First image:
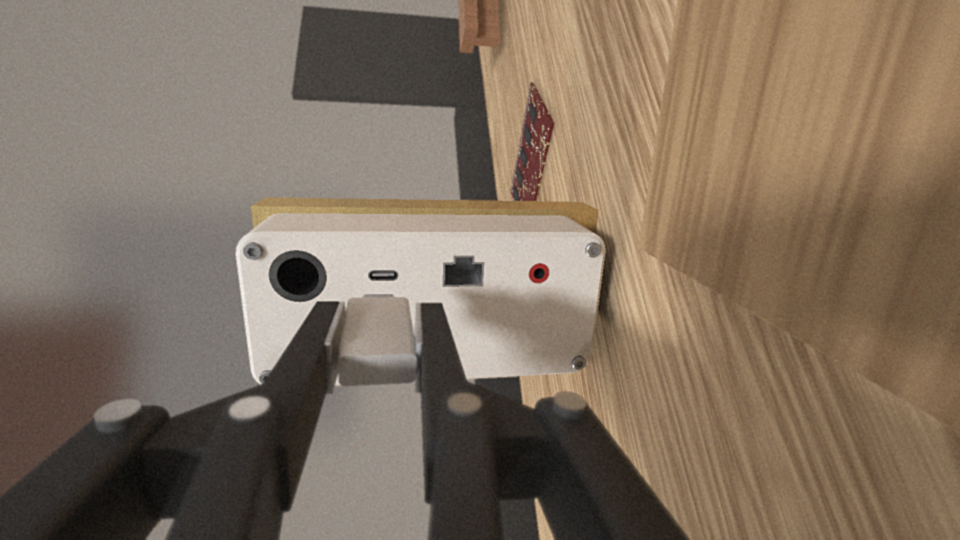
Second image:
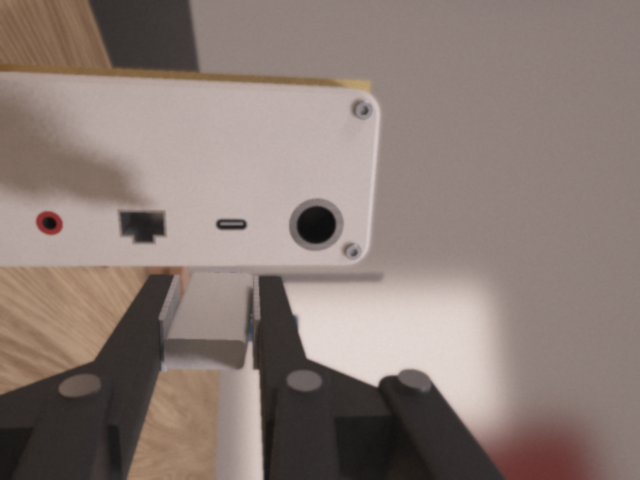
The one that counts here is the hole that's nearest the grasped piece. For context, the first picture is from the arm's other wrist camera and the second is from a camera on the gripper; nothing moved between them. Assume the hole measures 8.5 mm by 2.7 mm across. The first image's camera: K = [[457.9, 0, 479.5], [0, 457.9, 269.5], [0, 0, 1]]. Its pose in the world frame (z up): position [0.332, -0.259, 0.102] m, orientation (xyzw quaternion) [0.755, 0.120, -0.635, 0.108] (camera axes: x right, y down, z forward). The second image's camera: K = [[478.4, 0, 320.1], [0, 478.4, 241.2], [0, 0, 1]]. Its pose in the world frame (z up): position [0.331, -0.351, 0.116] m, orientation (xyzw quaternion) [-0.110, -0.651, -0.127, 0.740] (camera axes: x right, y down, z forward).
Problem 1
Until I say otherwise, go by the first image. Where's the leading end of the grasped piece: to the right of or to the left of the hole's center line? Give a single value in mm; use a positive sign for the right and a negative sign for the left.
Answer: -1
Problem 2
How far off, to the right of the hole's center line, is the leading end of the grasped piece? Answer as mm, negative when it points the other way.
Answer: -1
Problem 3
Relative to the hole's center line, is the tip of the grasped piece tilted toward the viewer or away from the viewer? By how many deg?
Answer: away, 1 degree
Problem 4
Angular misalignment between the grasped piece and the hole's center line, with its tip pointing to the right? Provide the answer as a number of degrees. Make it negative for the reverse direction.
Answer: -2
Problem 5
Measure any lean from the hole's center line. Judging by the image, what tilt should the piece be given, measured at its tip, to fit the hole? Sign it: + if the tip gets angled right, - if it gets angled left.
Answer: 2°
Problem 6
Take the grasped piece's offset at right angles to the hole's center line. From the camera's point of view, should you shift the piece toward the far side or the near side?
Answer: The far side
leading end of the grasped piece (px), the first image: x=378, y=298
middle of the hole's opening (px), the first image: x=383, y=275
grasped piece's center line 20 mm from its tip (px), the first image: x=378, y=332
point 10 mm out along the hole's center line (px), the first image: x=382, y=286
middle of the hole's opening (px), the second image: x=231, y=224
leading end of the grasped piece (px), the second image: x=226, y=272
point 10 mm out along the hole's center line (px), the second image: x=229, y=235
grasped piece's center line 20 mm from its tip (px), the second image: x=216, y=311
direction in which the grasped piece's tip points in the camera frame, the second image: [-0.08, -0.34, 0.94]
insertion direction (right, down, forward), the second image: [-0.12, -0.33, 0.94]
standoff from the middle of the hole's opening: 28 mm
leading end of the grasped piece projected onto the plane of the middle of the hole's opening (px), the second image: x=232, y=236
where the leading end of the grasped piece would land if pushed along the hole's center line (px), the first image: x=382, y=264
